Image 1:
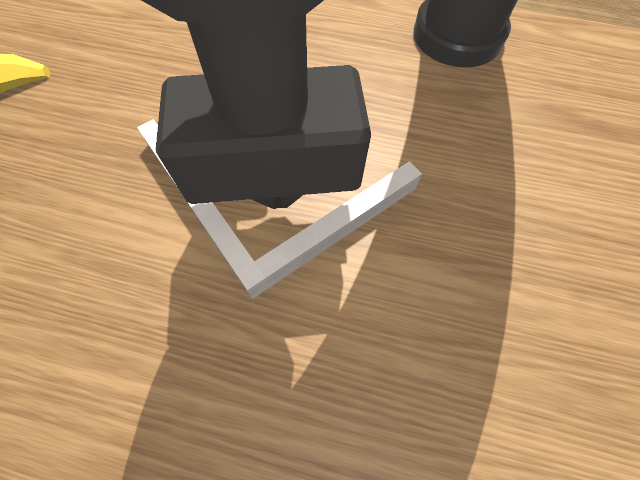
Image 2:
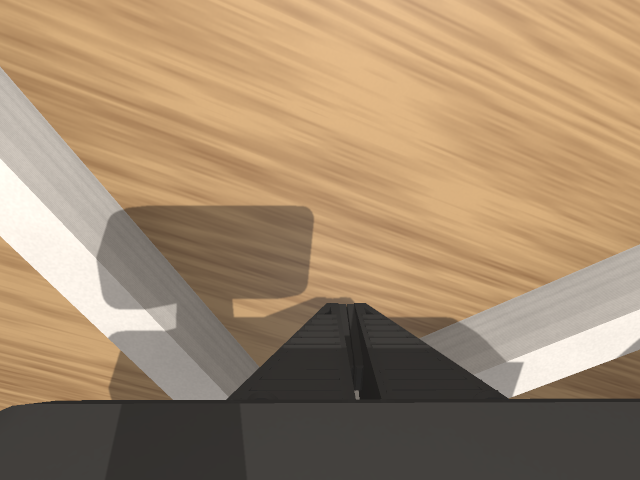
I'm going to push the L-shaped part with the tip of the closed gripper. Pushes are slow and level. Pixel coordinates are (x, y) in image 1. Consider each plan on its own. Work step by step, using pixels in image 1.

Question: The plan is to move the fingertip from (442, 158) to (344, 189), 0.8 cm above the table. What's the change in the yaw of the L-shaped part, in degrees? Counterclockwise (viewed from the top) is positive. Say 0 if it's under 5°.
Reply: Center of mass: (263, 211)
Looking along the push, its line passes 0.1 cm left of the center of mass.
That leaves almost no lever to turn it.
Answer: 0

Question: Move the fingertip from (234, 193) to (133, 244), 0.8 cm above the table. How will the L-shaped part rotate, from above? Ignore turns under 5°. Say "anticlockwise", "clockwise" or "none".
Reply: Center of mass: (263, 211)
Looking along the push, its line passes 2.8 cm right of the center of mass.
Pushing on the right turns it counterclockwise.
Answer: anticlockwise

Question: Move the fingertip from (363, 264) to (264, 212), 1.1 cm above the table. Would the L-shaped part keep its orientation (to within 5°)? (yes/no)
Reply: Center of mass: (263, 211)
The line of the push goes through the center of mass.
That leaves almost no lever to turn it.
Answer: yes

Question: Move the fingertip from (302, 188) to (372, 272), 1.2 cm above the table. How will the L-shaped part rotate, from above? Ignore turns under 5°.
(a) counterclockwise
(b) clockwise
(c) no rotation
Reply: Center of mass: (263, 211)
Looking along the push, its line passes 3.5 cm left of the center of mass.
Pushing on the left turns it clockwise.
Answer: b

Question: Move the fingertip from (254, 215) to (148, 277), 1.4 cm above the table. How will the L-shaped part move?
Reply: Center of mass: (263, 211)
The line of the push goes through the center of mass.
That leaves almost no lever to turn it.
Answer: It slides along with almost no turn.

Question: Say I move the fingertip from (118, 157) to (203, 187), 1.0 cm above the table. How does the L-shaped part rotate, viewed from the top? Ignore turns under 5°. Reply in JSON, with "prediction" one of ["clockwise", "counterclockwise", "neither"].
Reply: Center of mass: (263, 211)
Looking along the push, its line passes 0.3 cm left of the center of mass.
The fingertip meets that side 57° from head-on, so it slides along it, and the force ends up left of the center of mass.
That turns it clockwise.
Answer: {"prediction": "clockwise"}

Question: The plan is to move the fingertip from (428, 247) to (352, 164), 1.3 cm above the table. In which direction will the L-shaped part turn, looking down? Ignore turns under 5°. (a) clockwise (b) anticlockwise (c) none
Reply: Center of mass: (263, 211)
Looking along the push, its line passes 7.9 cm right of the center of mass.
Pushing on the right turns it counterclockwise.
Answer: b

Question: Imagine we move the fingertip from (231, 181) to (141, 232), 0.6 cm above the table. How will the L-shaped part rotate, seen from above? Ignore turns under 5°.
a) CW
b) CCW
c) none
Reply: Center of mass: (263, 211)
Looking along the push, its line passes 4.1 cm right of the center of mass.
Pushing on the right turns it counterclockwise.
Answer: b
